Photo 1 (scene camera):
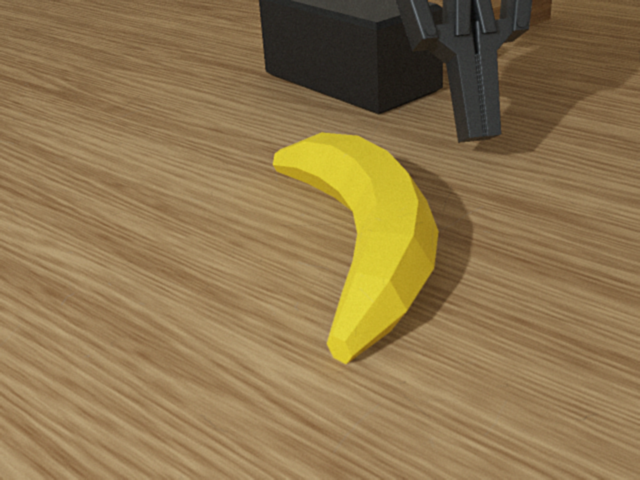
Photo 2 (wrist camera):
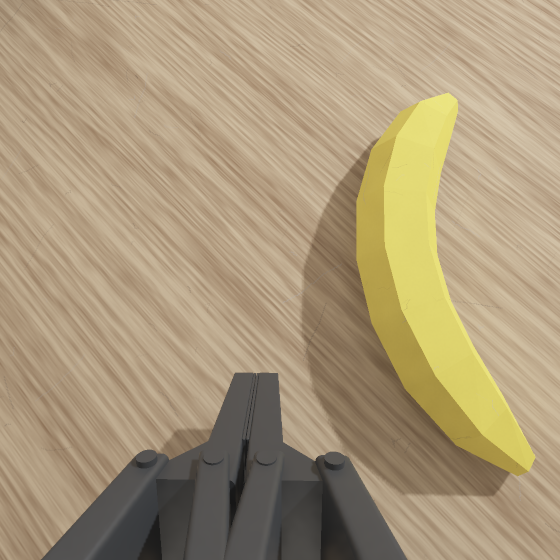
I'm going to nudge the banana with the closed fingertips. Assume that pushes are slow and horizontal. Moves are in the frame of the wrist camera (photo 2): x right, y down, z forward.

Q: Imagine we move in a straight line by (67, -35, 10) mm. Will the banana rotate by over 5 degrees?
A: Yes.
